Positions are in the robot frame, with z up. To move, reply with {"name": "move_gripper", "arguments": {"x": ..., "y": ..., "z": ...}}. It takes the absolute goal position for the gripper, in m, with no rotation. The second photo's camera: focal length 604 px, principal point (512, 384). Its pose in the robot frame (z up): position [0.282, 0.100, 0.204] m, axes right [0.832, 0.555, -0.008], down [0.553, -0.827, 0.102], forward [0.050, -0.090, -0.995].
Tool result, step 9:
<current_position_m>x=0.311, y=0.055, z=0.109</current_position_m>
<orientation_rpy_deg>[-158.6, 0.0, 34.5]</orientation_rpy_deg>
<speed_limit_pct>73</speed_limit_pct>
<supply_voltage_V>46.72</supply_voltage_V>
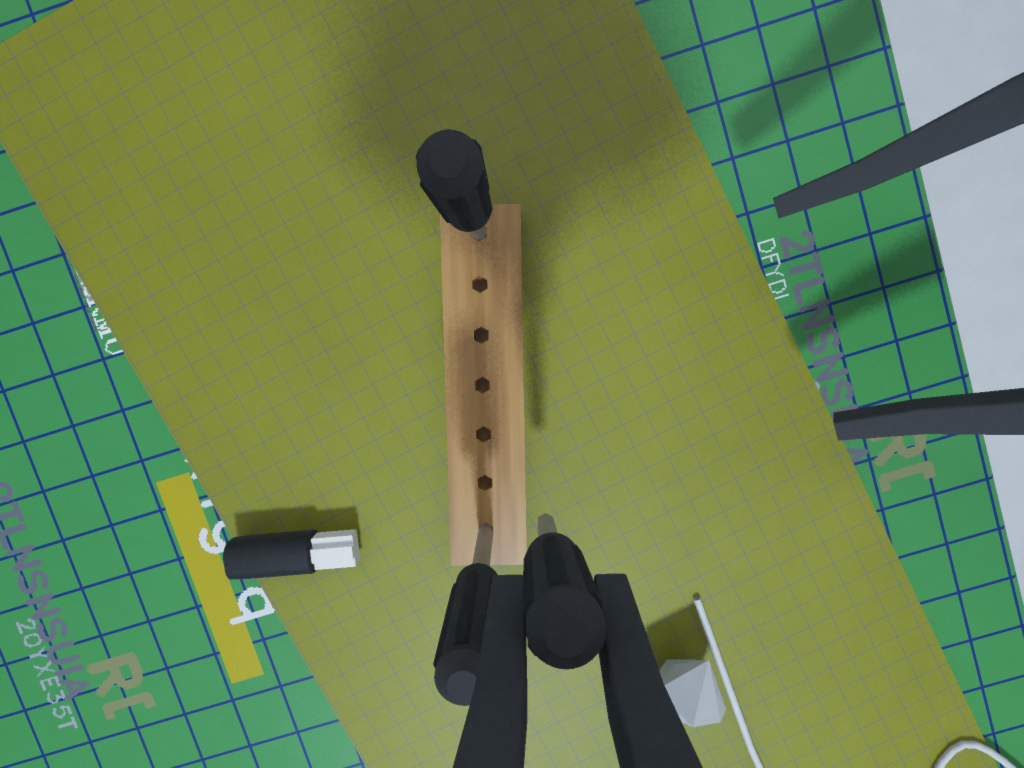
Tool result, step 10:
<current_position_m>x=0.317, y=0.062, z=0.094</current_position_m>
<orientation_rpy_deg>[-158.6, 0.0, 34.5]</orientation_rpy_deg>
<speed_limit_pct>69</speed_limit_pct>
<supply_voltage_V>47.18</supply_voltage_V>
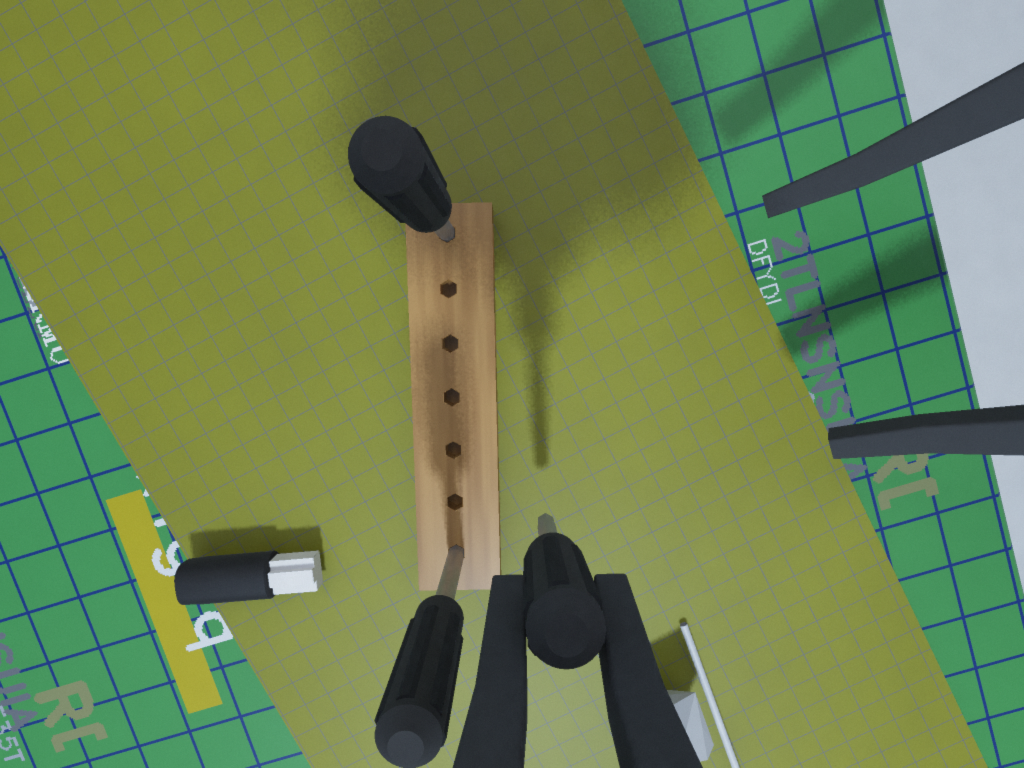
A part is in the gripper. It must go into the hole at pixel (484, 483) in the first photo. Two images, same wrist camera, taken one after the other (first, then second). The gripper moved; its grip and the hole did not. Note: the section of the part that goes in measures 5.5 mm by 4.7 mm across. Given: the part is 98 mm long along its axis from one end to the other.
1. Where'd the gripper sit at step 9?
x=0.311, y=0.055, z=0.109
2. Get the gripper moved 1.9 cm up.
{"name": "move_gripper", "arguments": {"x": 0.317, "y": 0.062, "z": 0.113}}
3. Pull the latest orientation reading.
[-158.6, 0.0, 34.5]
